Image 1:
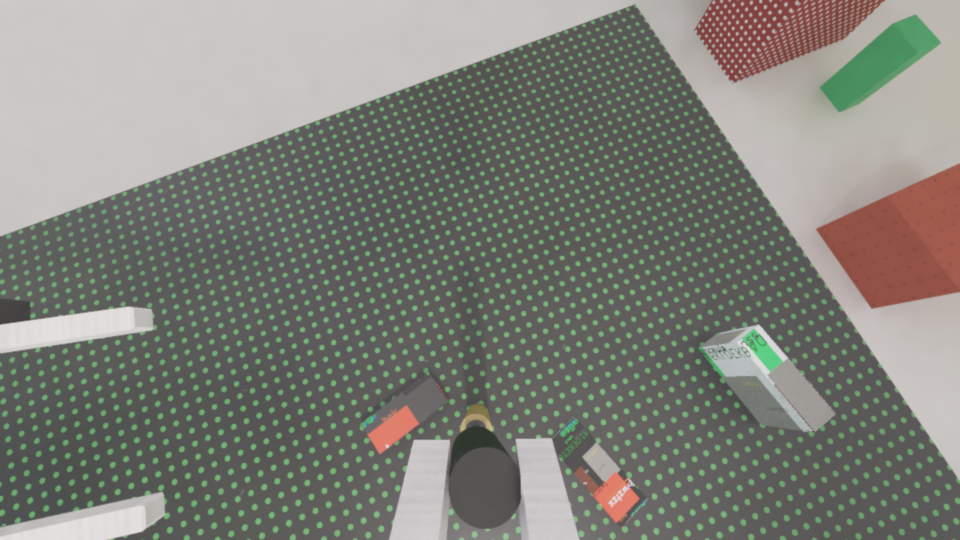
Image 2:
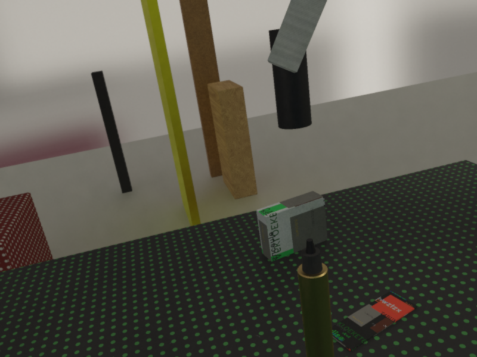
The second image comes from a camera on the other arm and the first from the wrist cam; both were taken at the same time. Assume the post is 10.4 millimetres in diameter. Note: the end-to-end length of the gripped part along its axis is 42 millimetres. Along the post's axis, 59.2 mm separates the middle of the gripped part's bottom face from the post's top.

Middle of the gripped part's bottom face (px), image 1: (476, 452)
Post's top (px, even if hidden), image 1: (475, 435)
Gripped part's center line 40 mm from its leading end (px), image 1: (485, 484)
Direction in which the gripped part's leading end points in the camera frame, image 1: [-0.05, 0.26, 0.96]
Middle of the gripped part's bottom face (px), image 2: (295, 125)
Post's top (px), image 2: (309, 239)
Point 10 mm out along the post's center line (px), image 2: (308, 222)
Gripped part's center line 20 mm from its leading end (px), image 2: (291, 81)
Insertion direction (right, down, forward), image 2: [0.14, 0.92, 0.37]
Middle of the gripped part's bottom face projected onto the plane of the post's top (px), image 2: (305, 238)
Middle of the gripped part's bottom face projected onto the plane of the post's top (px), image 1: (478, 430)
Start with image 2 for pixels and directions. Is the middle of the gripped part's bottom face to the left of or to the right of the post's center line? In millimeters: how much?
Left, 1.8 mm
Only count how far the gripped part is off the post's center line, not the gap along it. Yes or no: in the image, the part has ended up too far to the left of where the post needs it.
Yes
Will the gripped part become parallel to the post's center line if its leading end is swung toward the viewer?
No
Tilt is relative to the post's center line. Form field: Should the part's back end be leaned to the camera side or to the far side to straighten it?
The back end should be leaned 3° to the camera side.
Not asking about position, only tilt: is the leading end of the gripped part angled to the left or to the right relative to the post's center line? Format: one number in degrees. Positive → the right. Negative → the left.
0
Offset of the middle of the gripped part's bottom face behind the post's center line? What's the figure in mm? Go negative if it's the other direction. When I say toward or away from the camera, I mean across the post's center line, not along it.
1.3
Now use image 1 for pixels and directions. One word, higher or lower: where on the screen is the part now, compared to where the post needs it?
higher
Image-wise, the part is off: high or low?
High
